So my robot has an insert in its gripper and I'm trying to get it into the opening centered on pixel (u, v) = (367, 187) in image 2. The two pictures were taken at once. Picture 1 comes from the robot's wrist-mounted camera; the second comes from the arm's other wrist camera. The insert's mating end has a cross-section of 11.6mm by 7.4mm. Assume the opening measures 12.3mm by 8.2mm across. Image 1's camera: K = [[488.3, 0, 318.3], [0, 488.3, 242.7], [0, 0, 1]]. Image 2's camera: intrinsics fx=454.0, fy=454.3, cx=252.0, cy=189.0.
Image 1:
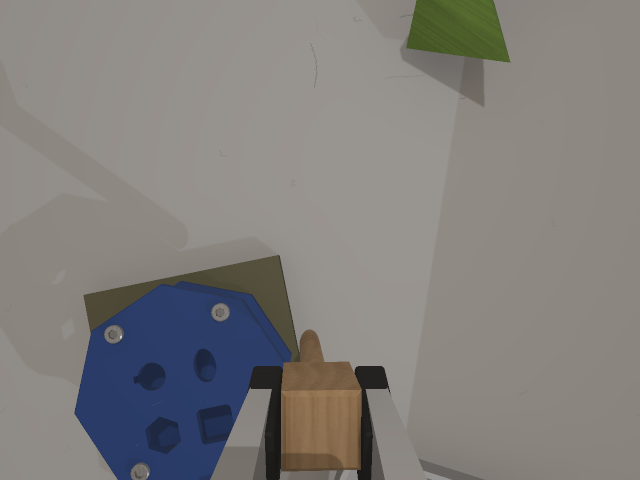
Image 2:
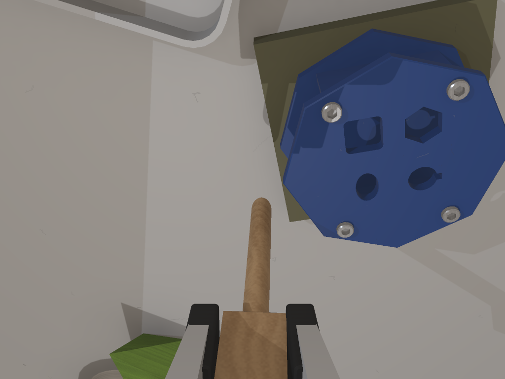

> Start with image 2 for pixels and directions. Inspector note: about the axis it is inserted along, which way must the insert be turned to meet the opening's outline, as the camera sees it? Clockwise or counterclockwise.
counterclockwise
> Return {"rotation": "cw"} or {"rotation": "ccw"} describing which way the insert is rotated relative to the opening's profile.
{"rotation": "cw"}
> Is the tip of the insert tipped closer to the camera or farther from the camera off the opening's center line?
farther
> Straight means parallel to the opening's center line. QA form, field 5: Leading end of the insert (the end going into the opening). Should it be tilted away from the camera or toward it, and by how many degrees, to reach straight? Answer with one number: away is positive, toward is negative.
-3°
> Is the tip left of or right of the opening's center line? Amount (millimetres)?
left, 40 mm
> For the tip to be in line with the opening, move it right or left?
right
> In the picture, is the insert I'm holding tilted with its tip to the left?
No
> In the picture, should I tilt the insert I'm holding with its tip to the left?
Yes
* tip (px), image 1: (309, 345)
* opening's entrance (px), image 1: (204, 365)
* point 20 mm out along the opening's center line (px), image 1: (191, 378)
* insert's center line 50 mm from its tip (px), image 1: (315, 386)
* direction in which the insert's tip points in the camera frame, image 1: [-0.05, -0.01, 1.00]
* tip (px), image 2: (261, 210)
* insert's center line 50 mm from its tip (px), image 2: (255, 314)
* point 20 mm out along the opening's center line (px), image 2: (379, 222)
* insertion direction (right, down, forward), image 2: [0.01, -0.58, 0.82]
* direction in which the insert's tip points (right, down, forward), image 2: [0.05, -0.54, 0.84]
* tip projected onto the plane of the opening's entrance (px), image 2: (261, 204)
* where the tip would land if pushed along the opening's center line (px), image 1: (309, 343)
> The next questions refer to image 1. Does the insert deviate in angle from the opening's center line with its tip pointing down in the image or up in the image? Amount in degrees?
up, 2 degrees
